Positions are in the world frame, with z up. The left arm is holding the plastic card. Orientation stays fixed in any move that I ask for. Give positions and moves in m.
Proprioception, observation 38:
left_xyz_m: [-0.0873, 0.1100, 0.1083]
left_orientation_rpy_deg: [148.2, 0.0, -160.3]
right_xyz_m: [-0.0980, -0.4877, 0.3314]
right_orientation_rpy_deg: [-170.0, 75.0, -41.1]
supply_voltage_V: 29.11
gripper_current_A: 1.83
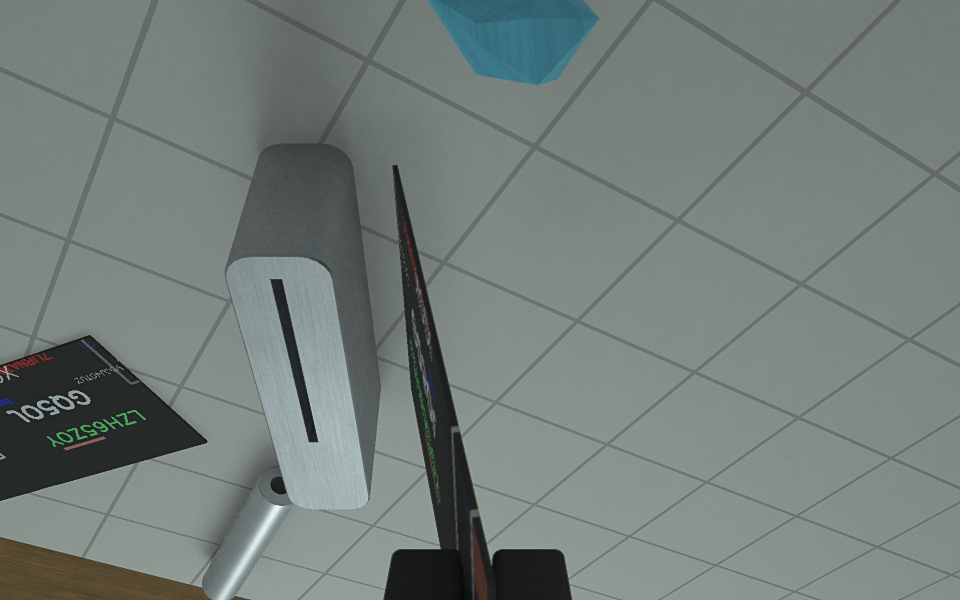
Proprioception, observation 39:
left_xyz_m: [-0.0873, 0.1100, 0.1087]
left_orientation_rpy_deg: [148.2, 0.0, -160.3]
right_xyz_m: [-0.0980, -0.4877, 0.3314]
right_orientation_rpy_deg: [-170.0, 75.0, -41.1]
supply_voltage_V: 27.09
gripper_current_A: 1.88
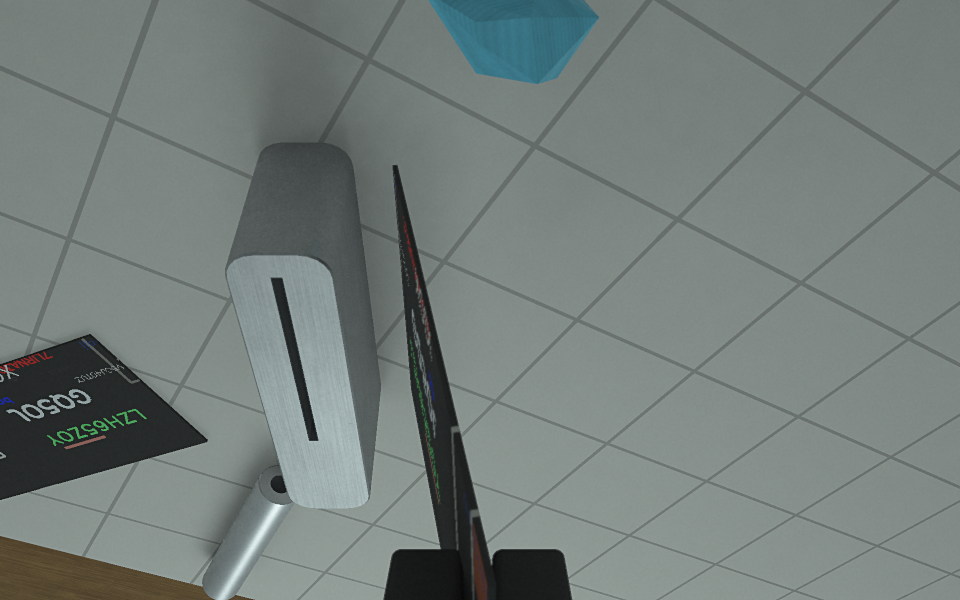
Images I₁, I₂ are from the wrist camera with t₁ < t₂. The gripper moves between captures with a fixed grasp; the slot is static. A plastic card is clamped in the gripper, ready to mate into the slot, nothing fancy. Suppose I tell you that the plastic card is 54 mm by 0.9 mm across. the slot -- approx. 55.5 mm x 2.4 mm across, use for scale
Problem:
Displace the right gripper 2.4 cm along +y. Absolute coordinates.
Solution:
[-0.0980, -0.4637, 0.3314]
